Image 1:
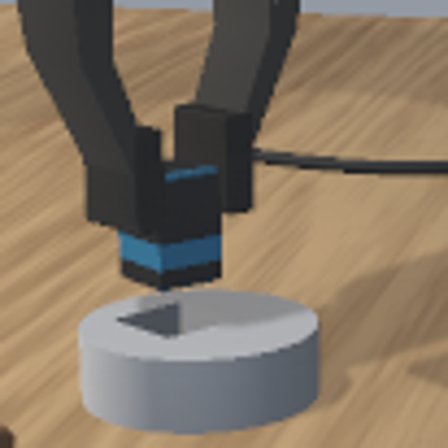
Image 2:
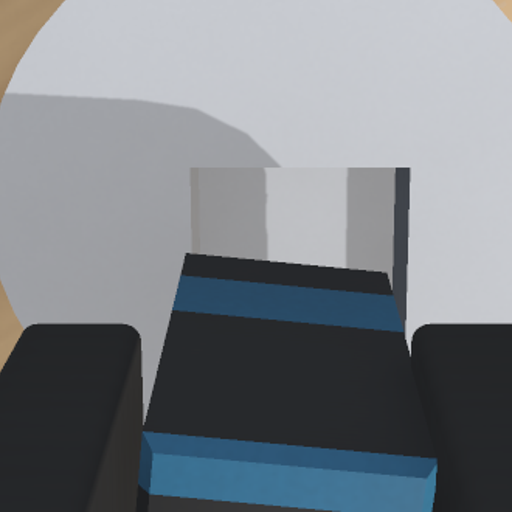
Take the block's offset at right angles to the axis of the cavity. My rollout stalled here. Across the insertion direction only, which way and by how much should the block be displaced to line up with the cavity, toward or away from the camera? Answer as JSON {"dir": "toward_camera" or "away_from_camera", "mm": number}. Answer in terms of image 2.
{"dir": "toward_camera", "mm": 4}
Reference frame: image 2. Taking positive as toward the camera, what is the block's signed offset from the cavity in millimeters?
-4 mm
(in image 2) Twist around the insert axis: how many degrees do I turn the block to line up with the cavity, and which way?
6°, counterclockwise
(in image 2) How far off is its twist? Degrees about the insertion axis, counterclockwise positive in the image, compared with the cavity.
-6
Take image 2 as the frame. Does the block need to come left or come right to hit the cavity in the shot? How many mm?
Right, 3 mm
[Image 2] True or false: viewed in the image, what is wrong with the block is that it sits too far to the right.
False
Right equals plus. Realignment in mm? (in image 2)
3 mm
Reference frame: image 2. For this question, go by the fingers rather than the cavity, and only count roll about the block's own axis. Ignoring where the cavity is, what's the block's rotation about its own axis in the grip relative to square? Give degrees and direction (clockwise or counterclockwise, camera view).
6° clockwise
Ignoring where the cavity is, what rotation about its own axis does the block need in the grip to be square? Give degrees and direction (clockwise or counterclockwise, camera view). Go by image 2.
6° counterclockwise
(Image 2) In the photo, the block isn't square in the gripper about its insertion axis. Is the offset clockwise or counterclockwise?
Clockwise
